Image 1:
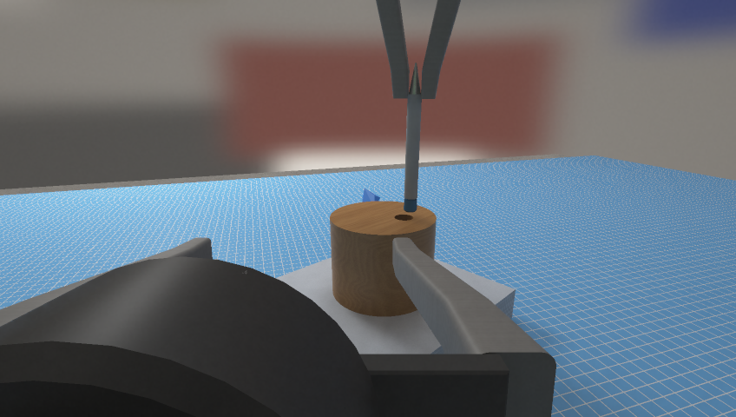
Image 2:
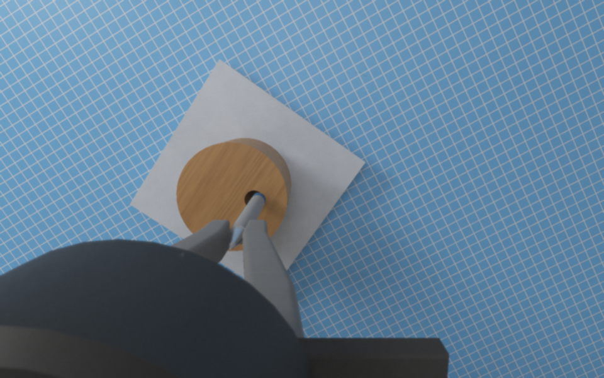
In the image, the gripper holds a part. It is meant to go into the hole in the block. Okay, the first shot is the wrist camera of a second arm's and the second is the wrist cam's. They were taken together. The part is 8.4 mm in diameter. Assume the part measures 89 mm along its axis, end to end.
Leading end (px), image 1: x=410, y=210
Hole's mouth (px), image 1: x=403, y=217
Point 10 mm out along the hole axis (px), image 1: x=404, y=202
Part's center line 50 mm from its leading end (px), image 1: x=413, y=132
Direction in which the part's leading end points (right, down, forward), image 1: [0.00, 0.95, 0.30]
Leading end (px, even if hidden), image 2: x=259, y=199
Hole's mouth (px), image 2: x=254, y=199
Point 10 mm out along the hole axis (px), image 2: x=251, y=203
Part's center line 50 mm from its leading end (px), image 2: x=246, y=220
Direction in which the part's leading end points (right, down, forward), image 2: [0.00, -0.19, 0.98]
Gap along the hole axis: 4.2 mm
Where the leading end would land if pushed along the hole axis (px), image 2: x=260, y=197
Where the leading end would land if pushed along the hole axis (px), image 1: x=409, y=217
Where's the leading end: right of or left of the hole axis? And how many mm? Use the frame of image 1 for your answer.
Right, 3.9 mm
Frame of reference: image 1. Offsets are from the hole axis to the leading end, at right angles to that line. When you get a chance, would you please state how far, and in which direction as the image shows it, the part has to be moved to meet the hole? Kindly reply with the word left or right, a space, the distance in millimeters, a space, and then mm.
left 3.9 mm
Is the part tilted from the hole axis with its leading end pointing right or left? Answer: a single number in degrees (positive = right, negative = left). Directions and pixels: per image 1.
-0.5
